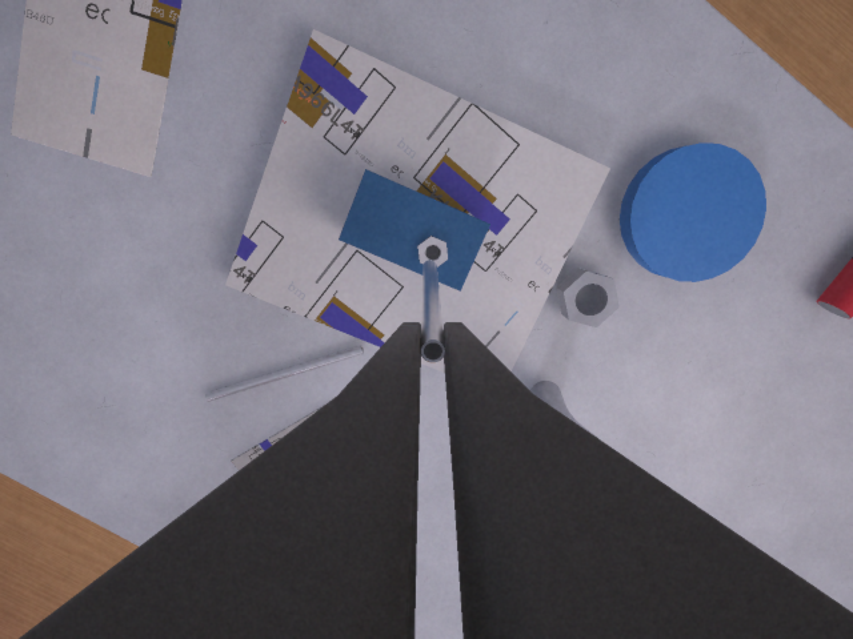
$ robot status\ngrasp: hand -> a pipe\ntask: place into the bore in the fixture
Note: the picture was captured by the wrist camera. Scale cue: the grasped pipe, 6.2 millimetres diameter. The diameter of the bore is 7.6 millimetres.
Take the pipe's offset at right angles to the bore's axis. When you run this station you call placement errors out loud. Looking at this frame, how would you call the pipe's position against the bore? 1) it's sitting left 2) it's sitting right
1
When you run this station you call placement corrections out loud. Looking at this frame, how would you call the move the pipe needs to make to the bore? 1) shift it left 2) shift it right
2
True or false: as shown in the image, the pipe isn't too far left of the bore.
False
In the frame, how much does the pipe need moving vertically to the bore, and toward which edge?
3.6 mm, toward the top edge
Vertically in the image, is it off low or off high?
Low
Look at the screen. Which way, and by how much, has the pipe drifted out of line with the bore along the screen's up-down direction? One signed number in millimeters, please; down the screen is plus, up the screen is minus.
+3.6 mm
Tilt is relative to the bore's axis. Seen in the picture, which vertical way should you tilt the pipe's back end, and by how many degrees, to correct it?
Up, 4°
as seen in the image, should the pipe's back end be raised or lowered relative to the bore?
it should be raised.
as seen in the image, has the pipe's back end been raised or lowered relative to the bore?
it's been lowered.
